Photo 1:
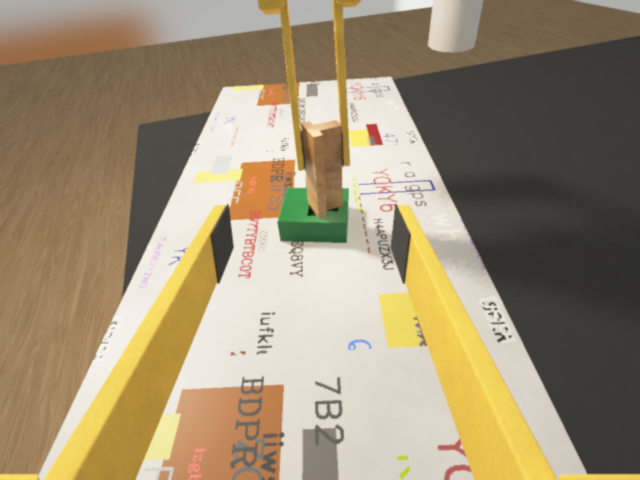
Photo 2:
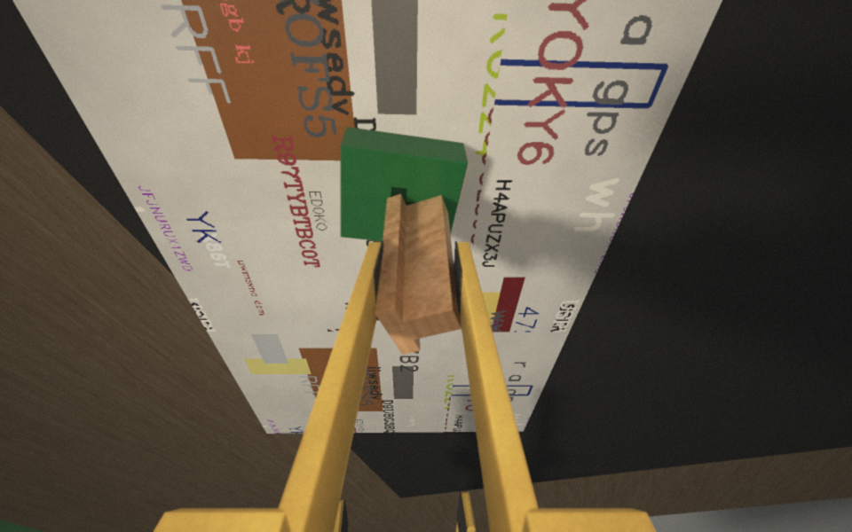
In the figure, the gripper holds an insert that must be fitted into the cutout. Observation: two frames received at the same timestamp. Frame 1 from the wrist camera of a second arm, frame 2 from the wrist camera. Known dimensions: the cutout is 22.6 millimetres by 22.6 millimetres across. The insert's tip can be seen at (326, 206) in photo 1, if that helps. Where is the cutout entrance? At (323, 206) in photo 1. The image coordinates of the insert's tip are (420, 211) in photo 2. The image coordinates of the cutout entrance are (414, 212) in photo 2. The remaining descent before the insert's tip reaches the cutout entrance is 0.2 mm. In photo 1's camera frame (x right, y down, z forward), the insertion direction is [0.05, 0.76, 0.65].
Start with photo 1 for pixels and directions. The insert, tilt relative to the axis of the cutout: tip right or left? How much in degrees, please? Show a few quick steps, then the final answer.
Tip at (326, 206)
50 mm back along its center line: (323, 146)
If it were straight, that would be at (323, 146)
The difference has a component of 0.0 px left
At about 1.5 px/mm, that's 0.0 / 1.5 = 0.0 mm
Its tail end leans asin(0.0 / 50) = 0° that way
So: 0°
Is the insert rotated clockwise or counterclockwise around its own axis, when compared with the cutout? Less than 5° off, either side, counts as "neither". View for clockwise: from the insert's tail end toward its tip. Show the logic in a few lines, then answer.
Across its tip, its midline runs from (313, 210) to (340, 202)
Matched to the cutout, that would run from (312, 205) to (341, 206)
So it's rolled about 28° counterclockwise
So: Counterclockwise
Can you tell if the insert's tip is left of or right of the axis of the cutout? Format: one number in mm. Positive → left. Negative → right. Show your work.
Tip at (326, 206), cutout at (323, 206)
Gap along the axis ≈ 0.2 mm
Pushed straight in, it lands at (326, 206)
Its miss has a component of 3.3 px right
Scale that way ≈ 1.33 px/mm
Offset = 3.3 / 1.33 = 2.5 mm
So: -2.5
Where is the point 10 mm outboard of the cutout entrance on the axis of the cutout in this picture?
(323, 196)
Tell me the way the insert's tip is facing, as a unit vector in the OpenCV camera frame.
[0.05, 0.76, 0.65]
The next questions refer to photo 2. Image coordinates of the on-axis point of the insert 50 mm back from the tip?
(422, 294)
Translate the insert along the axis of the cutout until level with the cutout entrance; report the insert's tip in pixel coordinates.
(420, 211)
